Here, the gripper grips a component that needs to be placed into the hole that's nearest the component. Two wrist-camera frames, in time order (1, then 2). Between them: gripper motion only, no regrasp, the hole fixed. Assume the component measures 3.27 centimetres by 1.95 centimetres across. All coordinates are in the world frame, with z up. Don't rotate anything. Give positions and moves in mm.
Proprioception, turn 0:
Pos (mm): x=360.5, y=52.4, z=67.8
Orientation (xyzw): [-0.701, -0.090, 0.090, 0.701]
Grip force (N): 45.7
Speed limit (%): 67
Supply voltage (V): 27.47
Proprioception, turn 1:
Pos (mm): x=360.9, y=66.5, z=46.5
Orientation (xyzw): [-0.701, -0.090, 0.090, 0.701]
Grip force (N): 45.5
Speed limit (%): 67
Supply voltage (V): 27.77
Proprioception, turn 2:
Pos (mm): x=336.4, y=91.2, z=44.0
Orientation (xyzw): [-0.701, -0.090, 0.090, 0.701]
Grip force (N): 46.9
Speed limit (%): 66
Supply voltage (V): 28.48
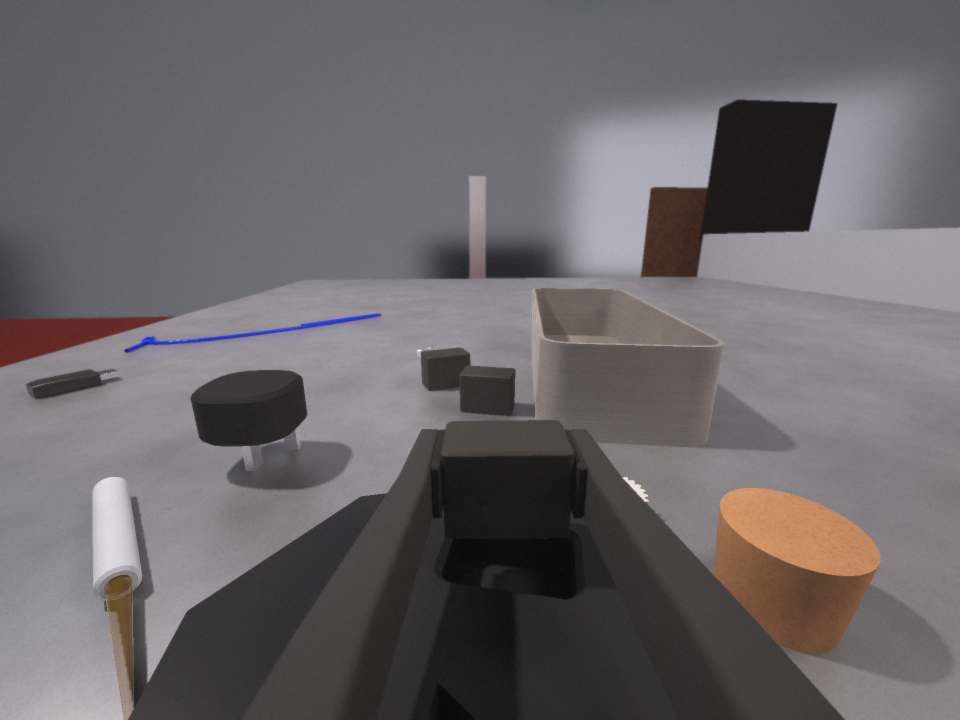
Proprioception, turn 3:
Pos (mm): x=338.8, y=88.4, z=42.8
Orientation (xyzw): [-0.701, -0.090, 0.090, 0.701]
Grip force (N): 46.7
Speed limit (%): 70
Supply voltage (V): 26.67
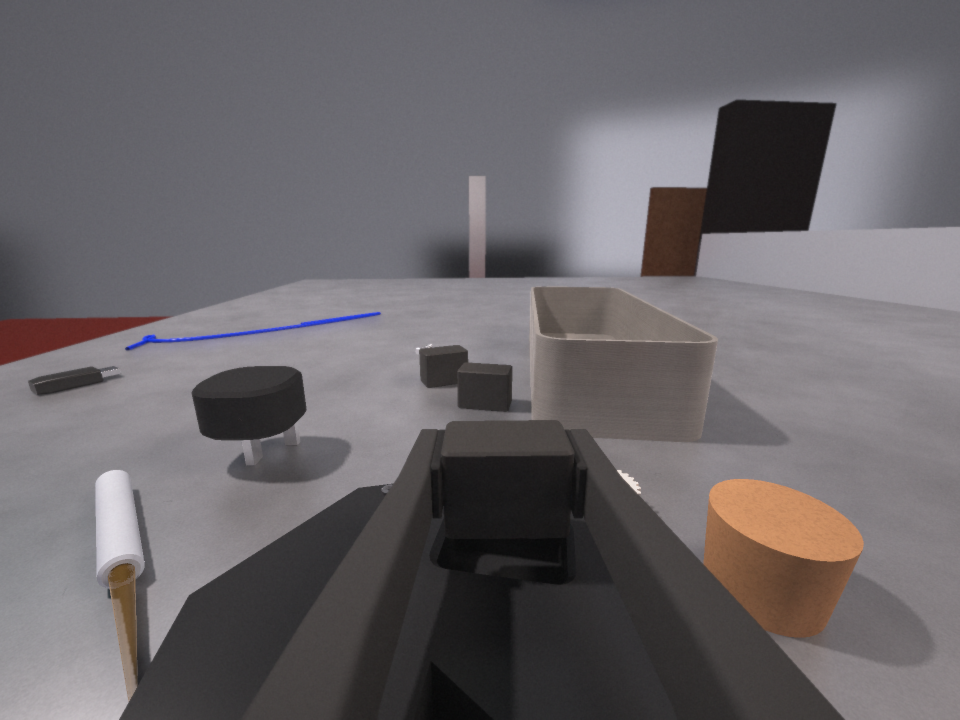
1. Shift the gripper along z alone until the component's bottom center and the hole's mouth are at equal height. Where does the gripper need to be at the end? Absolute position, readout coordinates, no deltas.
x=338.8, y=88.4, z=35.3

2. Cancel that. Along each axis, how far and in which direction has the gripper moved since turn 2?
x=2.4, y=-2.8, z=-1.2

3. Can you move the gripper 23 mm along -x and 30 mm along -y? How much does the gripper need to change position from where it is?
x=-23.0, y=-30.0, z=0.0
